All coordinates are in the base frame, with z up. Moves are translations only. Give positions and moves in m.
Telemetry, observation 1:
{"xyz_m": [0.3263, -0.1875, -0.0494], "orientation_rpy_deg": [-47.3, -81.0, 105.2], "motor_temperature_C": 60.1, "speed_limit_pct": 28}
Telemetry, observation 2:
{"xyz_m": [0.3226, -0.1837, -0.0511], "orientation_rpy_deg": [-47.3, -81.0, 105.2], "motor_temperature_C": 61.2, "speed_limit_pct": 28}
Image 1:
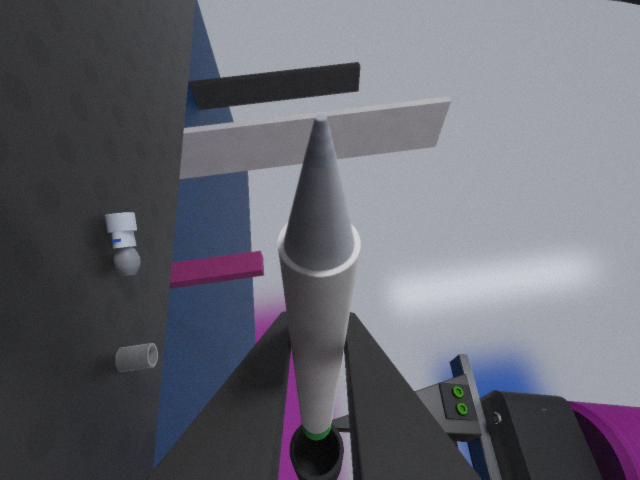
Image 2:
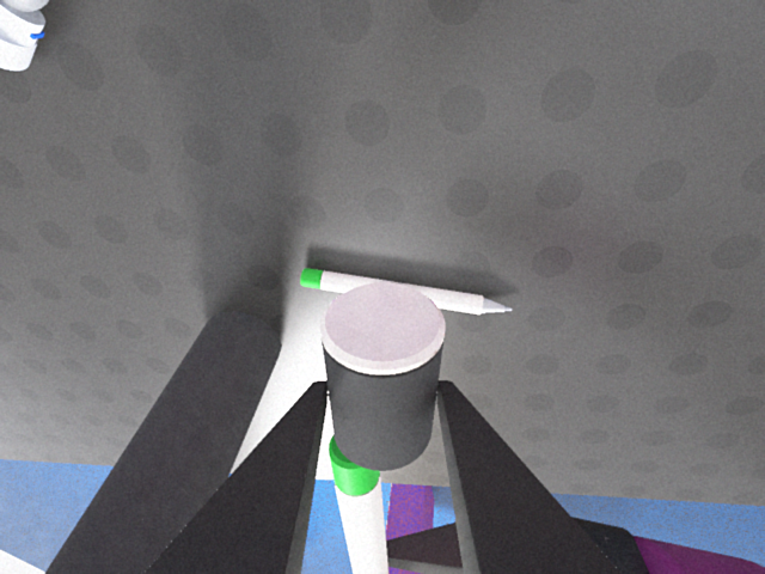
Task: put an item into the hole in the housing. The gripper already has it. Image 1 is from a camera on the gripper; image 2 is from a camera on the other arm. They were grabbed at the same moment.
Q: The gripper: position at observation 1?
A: [0.3263, -0.1875, -0.0494]
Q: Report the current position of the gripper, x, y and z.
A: [0.3226, -0.1837, -0.0511]
